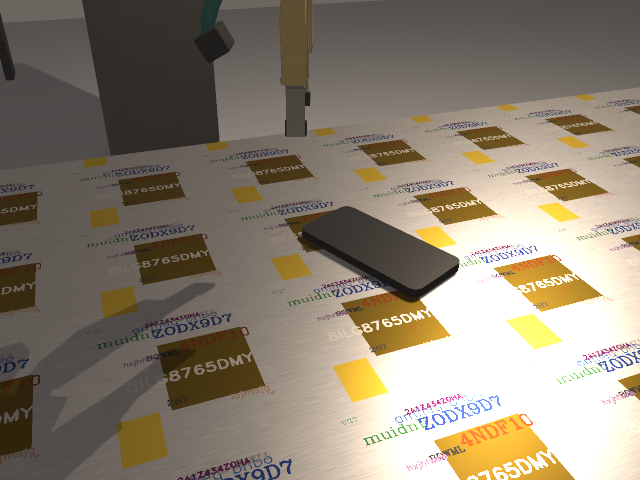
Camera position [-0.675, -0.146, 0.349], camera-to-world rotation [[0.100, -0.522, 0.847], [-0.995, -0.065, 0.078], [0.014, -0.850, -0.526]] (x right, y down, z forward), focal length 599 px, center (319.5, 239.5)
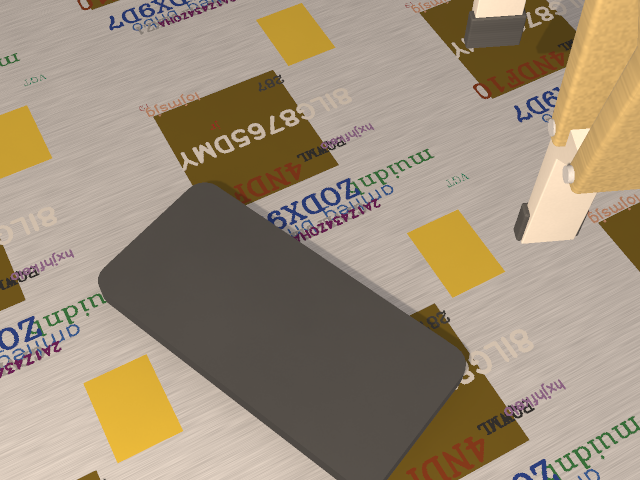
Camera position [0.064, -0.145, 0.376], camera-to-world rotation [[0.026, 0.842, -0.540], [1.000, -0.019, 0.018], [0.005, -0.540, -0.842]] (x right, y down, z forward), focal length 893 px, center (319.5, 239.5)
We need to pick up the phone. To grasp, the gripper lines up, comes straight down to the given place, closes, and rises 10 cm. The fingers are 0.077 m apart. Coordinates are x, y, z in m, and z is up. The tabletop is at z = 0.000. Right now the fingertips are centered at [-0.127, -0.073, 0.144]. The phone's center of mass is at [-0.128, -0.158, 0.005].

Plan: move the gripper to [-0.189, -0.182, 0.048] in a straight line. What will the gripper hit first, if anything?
Nothing
